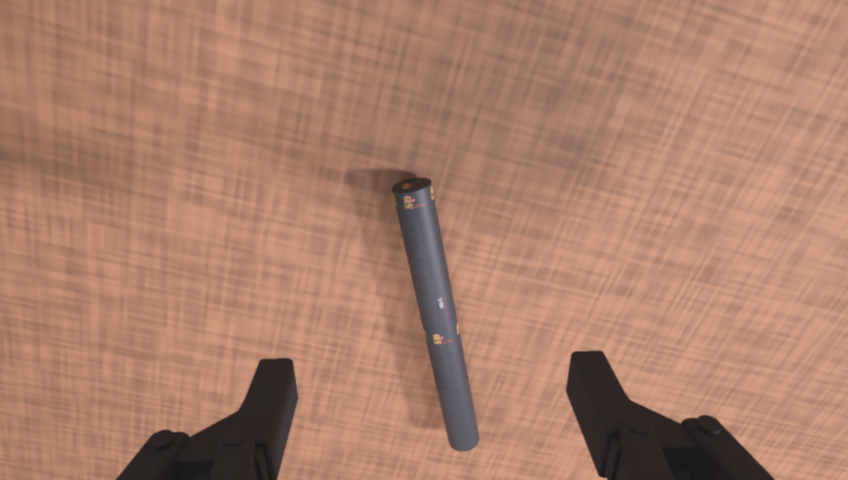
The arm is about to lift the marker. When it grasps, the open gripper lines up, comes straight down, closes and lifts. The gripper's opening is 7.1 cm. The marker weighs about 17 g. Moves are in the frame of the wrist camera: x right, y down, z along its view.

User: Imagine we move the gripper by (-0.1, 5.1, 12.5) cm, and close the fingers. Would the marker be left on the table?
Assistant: No
